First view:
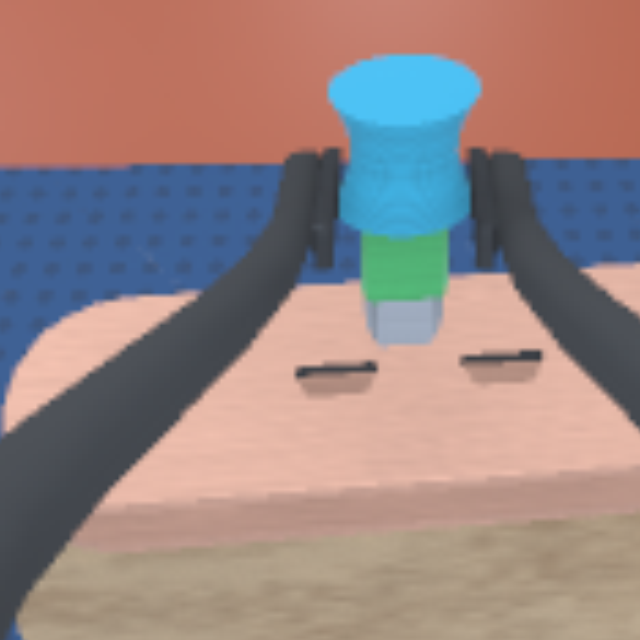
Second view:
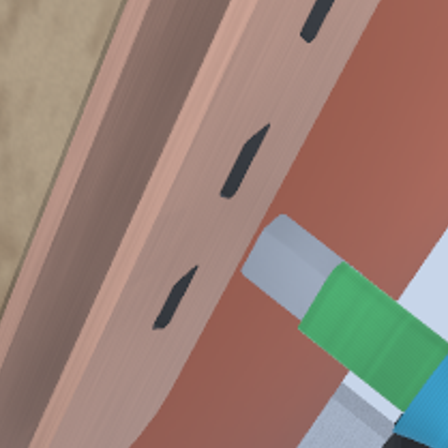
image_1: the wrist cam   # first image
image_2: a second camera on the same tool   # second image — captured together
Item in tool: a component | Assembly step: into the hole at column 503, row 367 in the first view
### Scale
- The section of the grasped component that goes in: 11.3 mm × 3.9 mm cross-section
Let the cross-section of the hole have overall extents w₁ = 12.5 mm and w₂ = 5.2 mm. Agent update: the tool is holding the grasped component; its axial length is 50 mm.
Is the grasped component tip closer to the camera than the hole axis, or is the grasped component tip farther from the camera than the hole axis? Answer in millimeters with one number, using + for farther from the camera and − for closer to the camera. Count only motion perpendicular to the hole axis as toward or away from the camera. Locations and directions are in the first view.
+1
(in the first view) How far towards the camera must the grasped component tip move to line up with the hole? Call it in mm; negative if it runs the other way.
+1
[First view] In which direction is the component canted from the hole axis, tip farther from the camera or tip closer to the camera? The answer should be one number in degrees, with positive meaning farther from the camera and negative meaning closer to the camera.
0
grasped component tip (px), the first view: (404, 333)
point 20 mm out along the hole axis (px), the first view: (510, 284)
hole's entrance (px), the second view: (173, 301)
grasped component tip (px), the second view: (258, 246)
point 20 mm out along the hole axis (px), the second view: (282, 389)
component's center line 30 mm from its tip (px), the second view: (432, 383)
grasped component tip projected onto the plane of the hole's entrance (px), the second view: (223, 218)
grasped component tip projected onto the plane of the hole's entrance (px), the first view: (404, 359)
